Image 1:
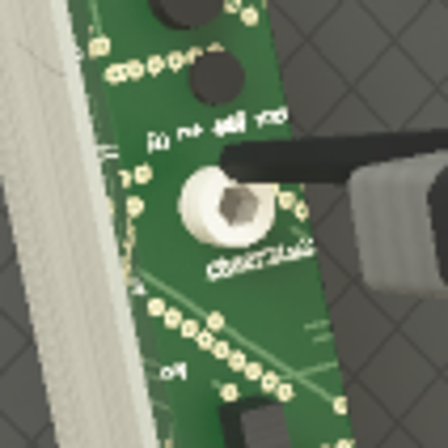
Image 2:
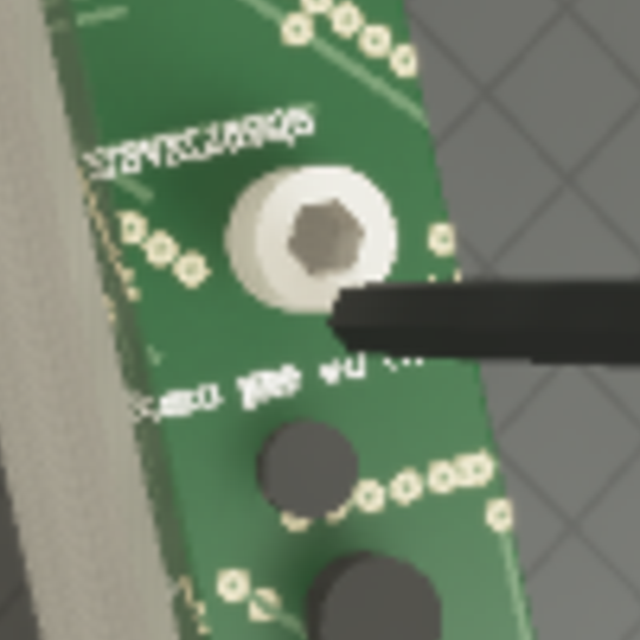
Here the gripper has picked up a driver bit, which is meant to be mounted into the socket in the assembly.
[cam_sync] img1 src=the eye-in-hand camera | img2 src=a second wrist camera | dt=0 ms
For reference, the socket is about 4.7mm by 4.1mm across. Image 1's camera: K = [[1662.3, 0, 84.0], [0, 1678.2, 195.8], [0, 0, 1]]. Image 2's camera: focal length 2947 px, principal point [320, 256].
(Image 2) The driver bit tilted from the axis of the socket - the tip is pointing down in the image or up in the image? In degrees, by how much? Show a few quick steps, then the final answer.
Tip at [360, 318]
20 mm back along its center line: [524, 320]
If it were straight, that would be at [486, 326]
The difference has a component of 7.0 px up in the image
At about 21.07 px/mm, that's 7.0 / 21.07 = 0.3 mm
Its tail end leans asin(0.3 / 20) = 1° that way, so its tip points down in the image
So: Down, 1°
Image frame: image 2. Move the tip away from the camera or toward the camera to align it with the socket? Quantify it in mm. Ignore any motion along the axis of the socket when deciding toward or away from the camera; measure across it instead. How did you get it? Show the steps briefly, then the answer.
Image 2: tip at [360, 318], socket at [326, 238]
Image 1: tip at [236, 161], socket at [238, 205]
Let g be the gap along the axis, d the offset away from image 2's camera, and s the offset downward in image 2
s ≈ 4.2 mm
In image 2 it looks 1.8 mm out along the axis: 0.29 g + 0.96 d - 0.04 s = 1.8
In image 1 it looks -0.2 mm out along the axis: 0.37 g - 0.93 d + 0.01 s = -0.2
Solving: g = 2.6 mm, d = 1.3 mm
So: Toward, 1.3 mm
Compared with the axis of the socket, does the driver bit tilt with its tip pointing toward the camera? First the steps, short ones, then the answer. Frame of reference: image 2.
Tip at [360, 318]
20 mm back along its center line: [524, 320]
If it were straight, that would be at [486, 326]
The difference has a component of 39.0 px away from the camera
At about 19.82 px/mm, that's 39.0 / 19.82 = 2.0 mm
Its tail end leans asin(2.0 / 20) = 6° that way, so its tip points toward the camera
So: Yes
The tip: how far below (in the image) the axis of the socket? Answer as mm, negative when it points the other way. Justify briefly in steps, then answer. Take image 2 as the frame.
Tip at [360, 318], socket at [326, 238]
Gap along the axis ≈ 2.5 mm
Pushed straight in, it lands at [346, 317]
Its miss has a component of 77.6 px down in the image
Scale that way ≈ 18.3 px/mm
Offset = 77.6 / 18.3 = 4.2 mm
So: 4.2
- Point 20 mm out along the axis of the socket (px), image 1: [323, 206]
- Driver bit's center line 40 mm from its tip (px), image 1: [386, 158]
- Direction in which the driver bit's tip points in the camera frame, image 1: [-0.19, -0.01, 0.98]
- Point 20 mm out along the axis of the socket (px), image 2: [445, 236]
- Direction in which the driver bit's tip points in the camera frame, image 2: [-0.38, 0.01, 0.93]
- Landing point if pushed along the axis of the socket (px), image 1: [227, 162]
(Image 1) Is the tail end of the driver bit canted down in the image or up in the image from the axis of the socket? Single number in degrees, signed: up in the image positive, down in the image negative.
-1
